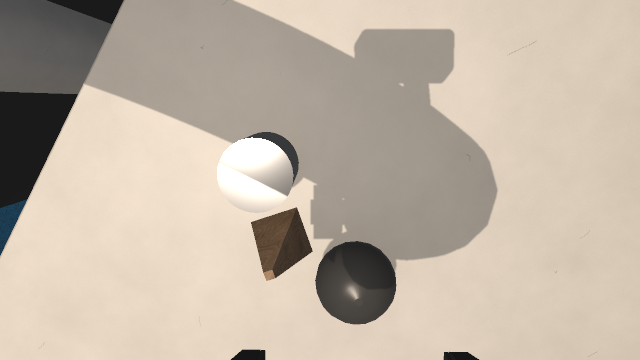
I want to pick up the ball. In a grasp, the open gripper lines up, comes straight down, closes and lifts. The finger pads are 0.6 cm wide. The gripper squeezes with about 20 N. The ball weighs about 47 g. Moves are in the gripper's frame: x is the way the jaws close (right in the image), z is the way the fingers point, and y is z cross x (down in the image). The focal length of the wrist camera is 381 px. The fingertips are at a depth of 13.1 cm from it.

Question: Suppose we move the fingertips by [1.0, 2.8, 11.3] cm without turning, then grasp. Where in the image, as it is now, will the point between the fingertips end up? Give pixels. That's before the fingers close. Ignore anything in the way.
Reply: [356, 282]

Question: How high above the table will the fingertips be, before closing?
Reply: 3.3 cm

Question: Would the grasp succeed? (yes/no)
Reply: yes
